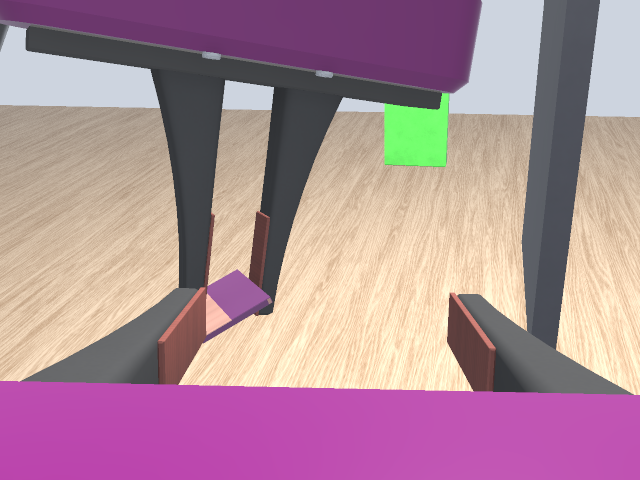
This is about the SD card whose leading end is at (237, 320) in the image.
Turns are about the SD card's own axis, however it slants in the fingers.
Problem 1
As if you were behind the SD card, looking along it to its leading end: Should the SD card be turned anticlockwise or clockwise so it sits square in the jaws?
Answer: Anticlockwise
